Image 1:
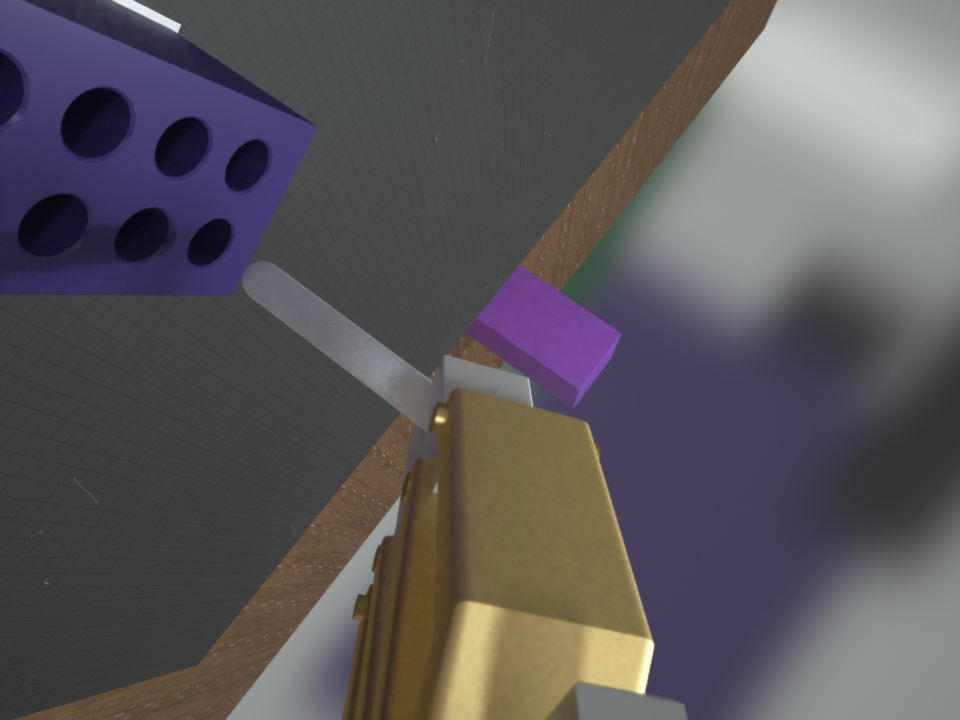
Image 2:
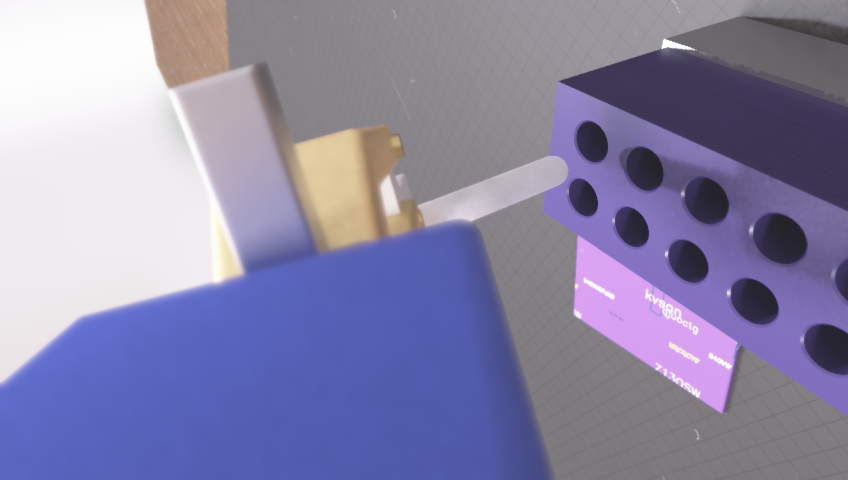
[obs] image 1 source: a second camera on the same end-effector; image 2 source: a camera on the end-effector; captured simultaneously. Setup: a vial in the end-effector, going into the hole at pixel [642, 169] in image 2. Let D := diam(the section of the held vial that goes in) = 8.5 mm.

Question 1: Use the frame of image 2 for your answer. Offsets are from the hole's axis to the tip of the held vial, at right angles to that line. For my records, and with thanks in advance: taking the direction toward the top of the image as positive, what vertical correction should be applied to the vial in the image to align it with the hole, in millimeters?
-9.0 mm
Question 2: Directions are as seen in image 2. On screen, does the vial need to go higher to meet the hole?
No
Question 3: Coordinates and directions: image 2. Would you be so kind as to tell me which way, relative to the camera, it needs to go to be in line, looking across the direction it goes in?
Toward the camera
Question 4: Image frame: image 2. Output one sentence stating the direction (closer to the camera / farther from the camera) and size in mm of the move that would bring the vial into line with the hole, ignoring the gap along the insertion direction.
Move it 12.6 mm closer to the camera.
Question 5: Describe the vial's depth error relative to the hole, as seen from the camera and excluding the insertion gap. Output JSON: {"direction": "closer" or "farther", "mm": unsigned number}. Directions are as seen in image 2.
{"direction": "farther", "mm": 12.6}
